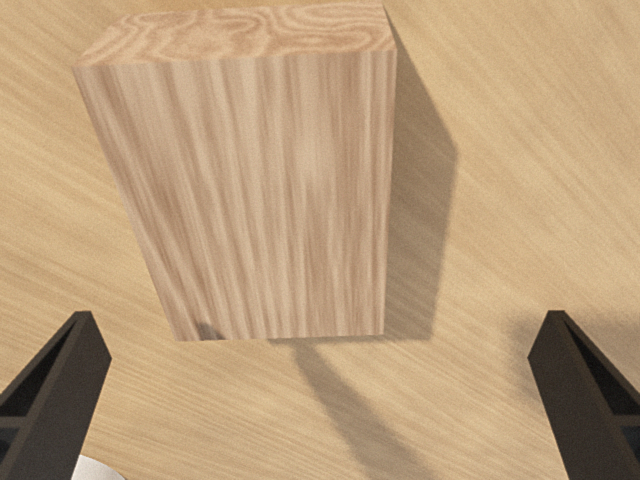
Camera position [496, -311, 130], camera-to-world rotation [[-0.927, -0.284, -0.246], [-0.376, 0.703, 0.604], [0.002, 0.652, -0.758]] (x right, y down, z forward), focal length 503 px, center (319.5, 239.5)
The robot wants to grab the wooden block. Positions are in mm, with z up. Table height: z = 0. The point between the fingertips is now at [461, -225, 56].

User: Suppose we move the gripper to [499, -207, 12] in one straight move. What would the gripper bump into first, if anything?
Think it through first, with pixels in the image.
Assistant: Path of the gripper's tip: [319, 335] to [180, 224]
Height above the table: 56 mm to 12 mm
After 48 mm, a finger hits the wooden block at [383, 296].
Answer: The wooden block

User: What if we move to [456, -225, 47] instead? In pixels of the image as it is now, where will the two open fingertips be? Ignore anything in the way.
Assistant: [136, 310] and [541, 309]

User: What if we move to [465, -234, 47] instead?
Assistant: [102, 279] and [534, 278]
